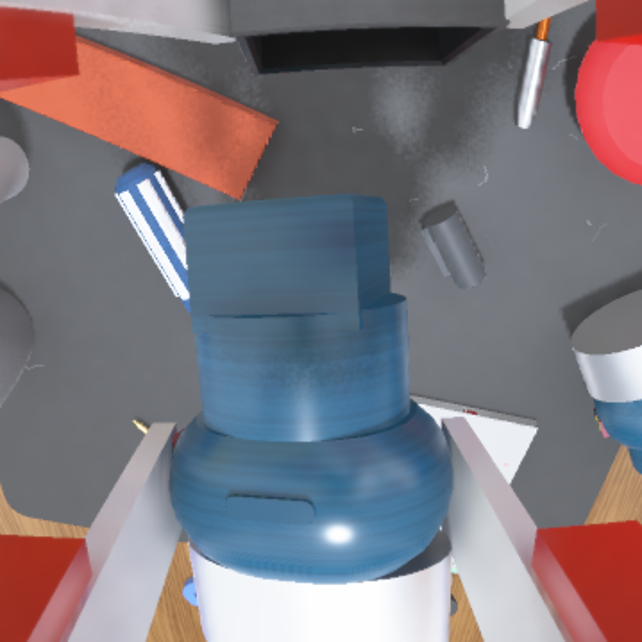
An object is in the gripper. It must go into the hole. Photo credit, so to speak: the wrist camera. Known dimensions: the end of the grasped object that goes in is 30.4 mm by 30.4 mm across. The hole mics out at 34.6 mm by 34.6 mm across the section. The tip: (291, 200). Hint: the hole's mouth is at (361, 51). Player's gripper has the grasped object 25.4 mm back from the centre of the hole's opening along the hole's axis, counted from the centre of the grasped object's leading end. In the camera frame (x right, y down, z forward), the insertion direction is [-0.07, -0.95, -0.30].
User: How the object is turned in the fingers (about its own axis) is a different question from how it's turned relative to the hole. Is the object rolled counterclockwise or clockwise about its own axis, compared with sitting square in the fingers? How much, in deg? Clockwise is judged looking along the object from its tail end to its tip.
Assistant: counterclockwise, 17°
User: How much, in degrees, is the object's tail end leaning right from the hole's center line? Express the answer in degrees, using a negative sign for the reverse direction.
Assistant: -1
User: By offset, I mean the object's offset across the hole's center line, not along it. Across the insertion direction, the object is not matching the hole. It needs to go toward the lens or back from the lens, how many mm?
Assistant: Toward the lens, 12 mm.
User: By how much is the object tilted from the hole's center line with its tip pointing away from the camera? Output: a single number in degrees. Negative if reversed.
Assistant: 4
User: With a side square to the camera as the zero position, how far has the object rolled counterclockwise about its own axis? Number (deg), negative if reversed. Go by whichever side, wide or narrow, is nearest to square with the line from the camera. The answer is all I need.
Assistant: 18
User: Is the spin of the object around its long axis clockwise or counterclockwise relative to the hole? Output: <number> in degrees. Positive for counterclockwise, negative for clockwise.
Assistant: 18
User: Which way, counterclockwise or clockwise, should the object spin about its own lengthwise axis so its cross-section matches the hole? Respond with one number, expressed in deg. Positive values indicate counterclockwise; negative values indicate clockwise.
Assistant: -18
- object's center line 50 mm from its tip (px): (308, 453)
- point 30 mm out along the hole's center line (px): (373, 224)
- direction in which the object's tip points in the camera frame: [-0.06, -0.97, -0.23]
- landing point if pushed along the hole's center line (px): (281, 67)
